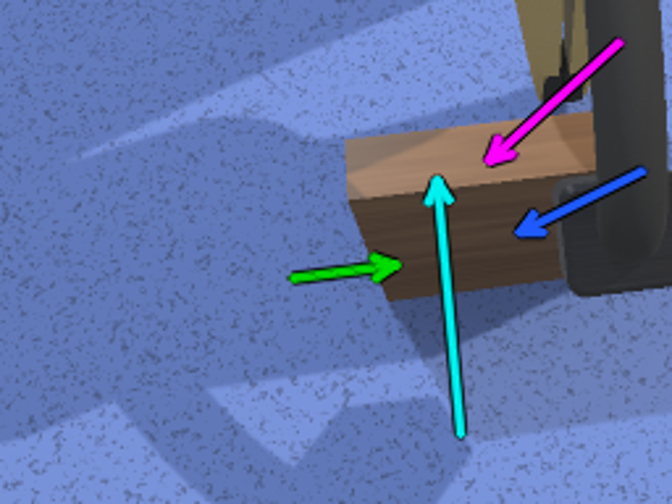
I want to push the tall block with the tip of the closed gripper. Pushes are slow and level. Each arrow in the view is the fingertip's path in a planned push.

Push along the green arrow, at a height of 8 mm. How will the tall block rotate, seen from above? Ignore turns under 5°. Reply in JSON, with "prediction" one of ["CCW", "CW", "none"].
{"prediction": "none"}
